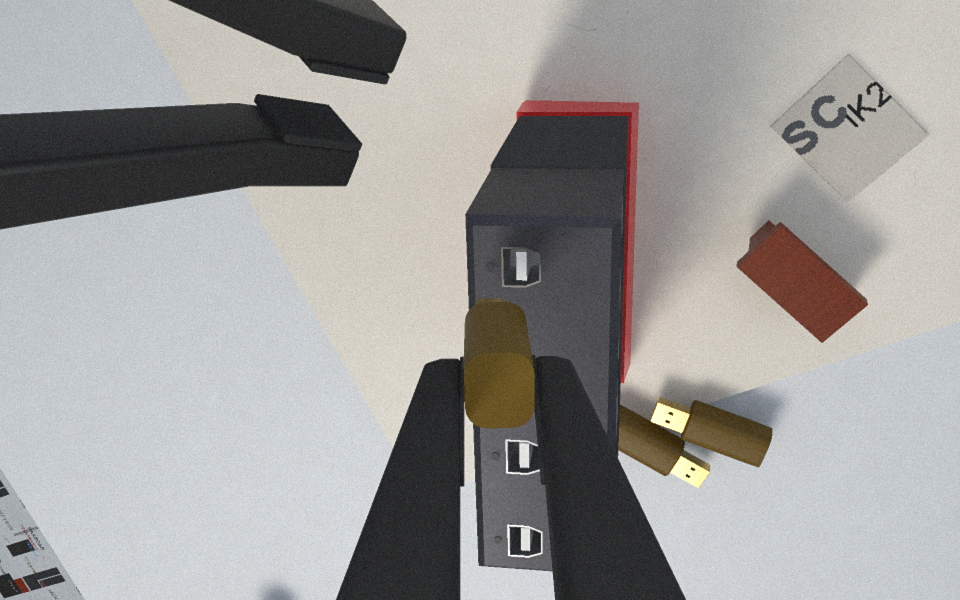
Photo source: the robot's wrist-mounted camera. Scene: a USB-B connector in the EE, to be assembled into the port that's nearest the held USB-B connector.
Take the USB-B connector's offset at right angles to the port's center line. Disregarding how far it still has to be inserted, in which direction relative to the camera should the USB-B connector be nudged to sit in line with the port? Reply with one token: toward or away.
toward
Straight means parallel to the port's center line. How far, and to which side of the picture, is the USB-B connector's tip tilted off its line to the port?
7° to the left
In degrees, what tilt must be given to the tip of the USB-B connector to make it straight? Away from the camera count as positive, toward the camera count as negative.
-7°
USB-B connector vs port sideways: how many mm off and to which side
2.0 mm, left
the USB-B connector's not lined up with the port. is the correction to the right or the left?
to the right
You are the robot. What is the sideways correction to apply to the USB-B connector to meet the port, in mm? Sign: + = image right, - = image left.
+2.0 mm
